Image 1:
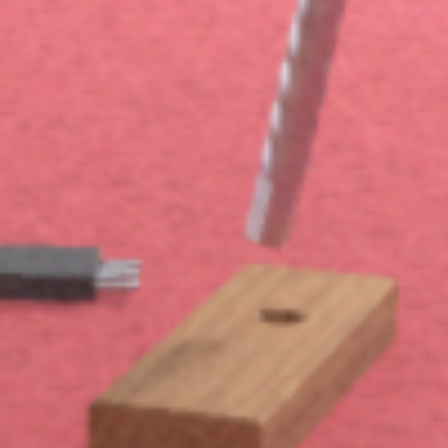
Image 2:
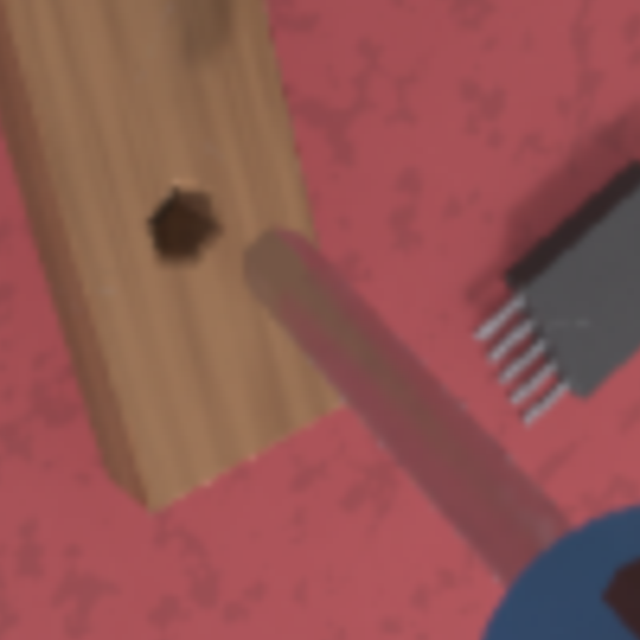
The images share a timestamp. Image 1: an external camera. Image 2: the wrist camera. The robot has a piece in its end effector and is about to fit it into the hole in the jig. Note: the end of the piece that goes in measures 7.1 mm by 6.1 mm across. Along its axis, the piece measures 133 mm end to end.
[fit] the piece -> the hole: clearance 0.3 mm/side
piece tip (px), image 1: (266, 241)
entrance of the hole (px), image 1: (280, 316)
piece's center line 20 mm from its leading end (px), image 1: (296, 114)
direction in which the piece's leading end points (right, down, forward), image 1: [-0.18, 0.91, 0.38]
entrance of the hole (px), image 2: (185, 224)
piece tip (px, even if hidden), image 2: (273, 258)
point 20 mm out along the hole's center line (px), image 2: (298, 295)
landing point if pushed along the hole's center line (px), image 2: (212, 220)
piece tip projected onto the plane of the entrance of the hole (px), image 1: (264, 313)

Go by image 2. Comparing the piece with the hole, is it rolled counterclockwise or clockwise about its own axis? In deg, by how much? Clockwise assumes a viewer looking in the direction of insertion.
5.6° clockwise

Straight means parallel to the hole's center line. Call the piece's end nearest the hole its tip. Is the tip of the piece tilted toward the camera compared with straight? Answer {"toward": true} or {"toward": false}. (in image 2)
{"toward": false}

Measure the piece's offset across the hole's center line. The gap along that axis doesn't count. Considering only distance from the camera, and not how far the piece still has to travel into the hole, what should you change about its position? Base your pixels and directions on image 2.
Move it closer to the camera

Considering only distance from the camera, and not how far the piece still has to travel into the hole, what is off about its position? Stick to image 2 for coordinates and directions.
It is too far from the camera

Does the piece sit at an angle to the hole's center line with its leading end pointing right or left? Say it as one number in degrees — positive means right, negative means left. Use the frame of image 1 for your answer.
-10.6
